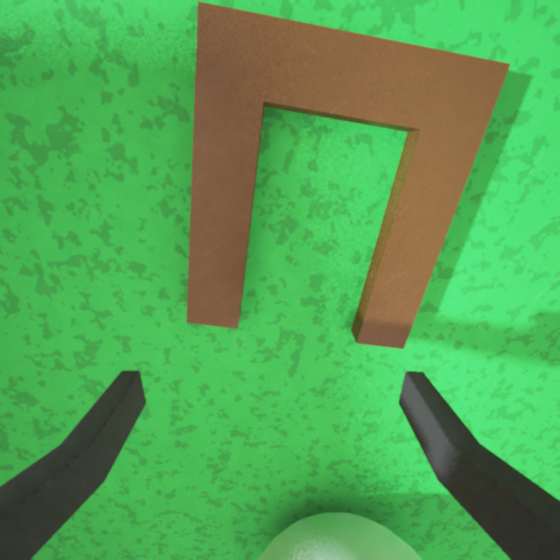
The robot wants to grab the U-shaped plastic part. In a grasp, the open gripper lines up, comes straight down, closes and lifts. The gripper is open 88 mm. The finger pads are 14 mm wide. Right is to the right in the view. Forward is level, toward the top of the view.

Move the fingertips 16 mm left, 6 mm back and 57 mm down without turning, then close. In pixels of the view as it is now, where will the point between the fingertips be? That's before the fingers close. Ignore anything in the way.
(244, 319)

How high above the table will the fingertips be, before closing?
8 mm

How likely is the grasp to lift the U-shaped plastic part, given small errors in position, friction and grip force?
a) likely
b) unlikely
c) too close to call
a

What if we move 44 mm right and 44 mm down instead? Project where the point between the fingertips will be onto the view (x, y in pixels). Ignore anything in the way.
(364, 320)

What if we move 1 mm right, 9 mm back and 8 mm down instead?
(277, 392)
